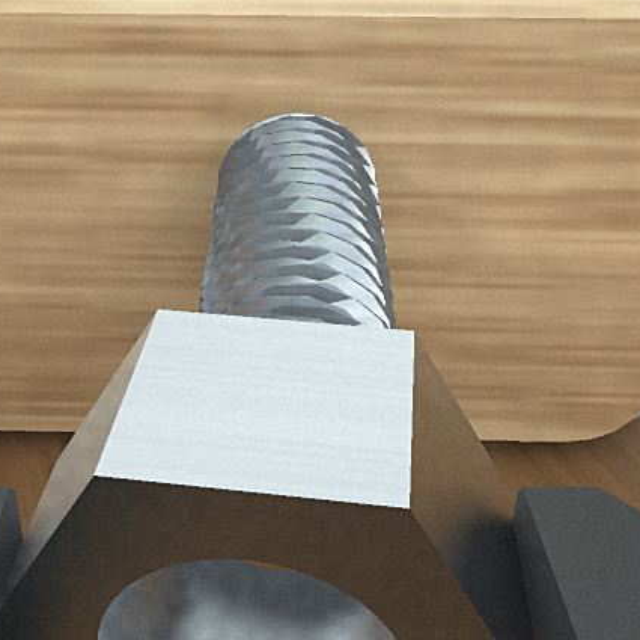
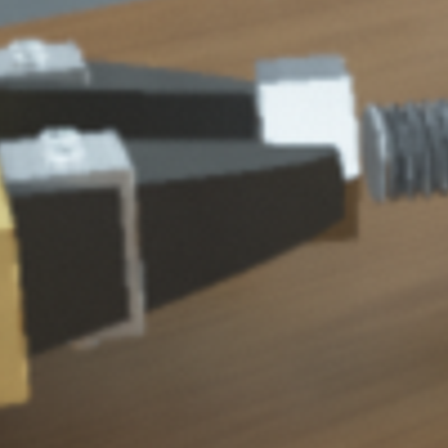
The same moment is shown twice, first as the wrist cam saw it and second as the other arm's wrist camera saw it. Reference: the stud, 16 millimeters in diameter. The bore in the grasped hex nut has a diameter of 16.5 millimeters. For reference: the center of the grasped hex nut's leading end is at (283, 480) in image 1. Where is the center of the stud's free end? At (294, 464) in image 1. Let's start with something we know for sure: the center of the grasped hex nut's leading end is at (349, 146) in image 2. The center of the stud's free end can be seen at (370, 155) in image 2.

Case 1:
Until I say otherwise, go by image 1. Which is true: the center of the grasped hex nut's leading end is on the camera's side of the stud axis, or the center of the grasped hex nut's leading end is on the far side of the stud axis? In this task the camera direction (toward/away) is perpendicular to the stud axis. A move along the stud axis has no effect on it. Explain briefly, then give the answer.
Image 1: leading end at (283, 480), stud at (294, 464)
Image 2: leading end at (349, 146), stud at (370, 155)
Let g be the gap along the axis, d the offset away from image 1's camera, and s the offset to the right in image 1
s ≈ -0.7 mm
In image 1 it looks 1.0 mm out along the axis: 0.69 g + 0.72 d + 0.01 s = 1.0
In image 2 it looks 3.1 mm out along the axis: 0.98 g + 0.06 d - 0.19 s = 3.1
Solving: g = 3.1 mm, d = -1.6 mm
So: Camera's side
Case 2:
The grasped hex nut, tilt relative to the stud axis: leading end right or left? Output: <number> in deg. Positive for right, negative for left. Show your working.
Leading end at (283, 480)
10 mm back along its center line: (260, 612)
If it were straight, that would be at (280, 613)
The difference has a component of 19.9 px left
At about 18.09 px/mm, that's 19.9 / 18.09 = 1.1 mm
Its back end leans asin(1.1 / 10) = 6° that way, so its leading end points right
So: 6
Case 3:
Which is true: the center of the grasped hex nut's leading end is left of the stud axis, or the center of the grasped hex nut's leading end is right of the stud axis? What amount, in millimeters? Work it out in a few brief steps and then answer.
Leading end at (283, 480), stud at (294, 464)
Gap along the axis ≈ 3.1 mm
Pushed straight on, it lands at (284, 446)
Its miss has a component of 10.9 px left
Scale that way ≈ 15.04 px/mm
Offset = 10.9 / 15.04 = 0.7 mm
So: 0.7 mm left
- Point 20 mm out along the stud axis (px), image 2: (243, 168)
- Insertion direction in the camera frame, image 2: [0.98, -0.10, 0.18]
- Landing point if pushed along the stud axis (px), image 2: (369, 144)
